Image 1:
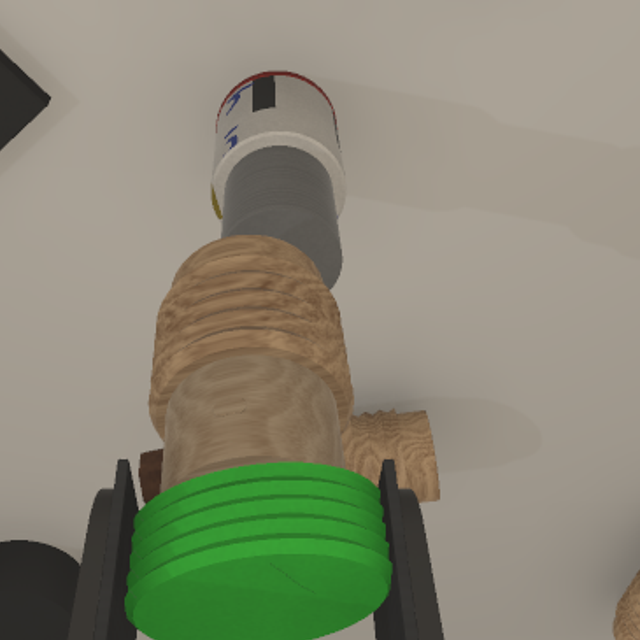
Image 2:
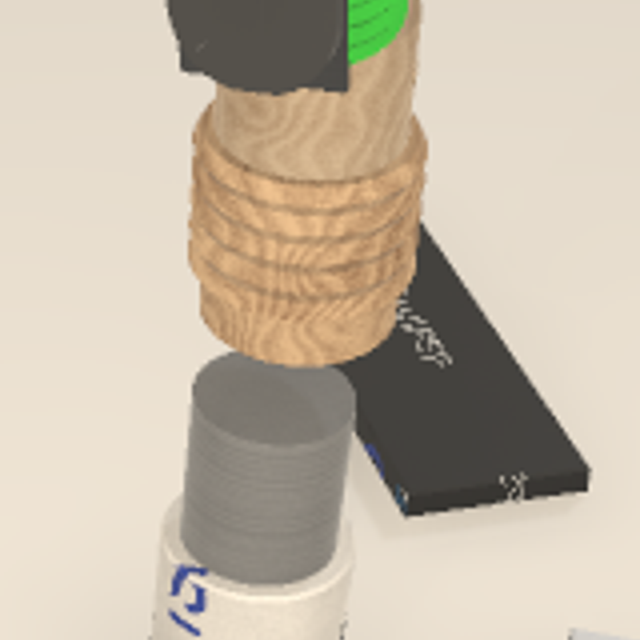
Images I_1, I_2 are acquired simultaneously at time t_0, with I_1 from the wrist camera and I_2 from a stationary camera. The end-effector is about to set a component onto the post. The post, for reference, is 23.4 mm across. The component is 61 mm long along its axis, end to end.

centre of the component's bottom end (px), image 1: [247, 298]
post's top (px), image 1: [281, 262]
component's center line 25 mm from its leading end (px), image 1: [251, 396]
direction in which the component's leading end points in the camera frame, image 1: [-0.03, -0.64, 0.76]
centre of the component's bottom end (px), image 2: [297, 308]
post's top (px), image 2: [274, 395]
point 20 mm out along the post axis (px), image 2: [288, 278]
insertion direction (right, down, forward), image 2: [-0.06, 0.79, 0.61]
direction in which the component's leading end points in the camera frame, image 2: [-0.02, 0.78, 0.63]
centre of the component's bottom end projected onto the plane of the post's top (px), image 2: [289, 372]
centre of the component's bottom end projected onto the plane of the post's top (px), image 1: [248, 263]
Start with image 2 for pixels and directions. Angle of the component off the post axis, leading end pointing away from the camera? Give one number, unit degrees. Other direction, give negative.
+1
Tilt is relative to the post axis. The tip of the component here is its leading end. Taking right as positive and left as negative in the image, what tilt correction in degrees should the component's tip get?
-2°
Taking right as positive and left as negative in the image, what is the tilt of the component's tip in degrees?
2°
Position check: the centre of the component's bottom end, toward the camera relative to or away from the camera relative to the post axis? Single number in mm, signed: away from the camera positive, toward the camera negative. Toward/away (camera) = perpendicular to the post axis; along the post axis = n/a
+5.9
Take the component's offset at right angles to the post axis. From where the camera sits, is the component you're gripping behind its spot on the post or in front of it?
Behind
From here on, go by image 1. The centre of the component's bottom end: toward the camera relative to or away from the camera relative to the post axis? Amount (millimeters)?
0.1 mm away
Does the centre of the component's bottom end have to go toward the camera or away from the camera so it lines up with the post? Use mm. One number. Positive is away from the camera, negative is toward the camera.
-0.1
